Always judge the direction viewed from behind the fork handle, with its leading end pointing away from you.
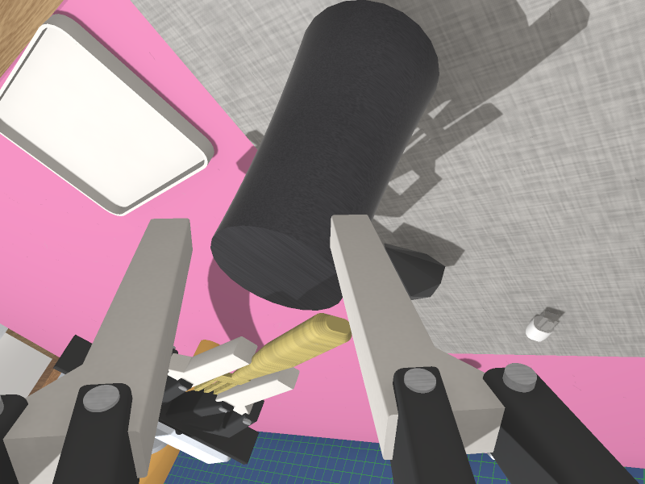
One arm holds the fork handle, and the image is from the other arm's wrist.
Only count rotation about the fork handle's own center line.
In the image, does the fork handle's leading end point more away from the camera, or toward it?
toward

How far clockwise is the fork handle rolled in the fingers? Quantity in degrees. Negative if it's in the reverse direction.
16

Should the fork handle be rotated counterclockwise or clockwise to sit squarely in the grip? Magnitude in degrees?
16° counterclockwise
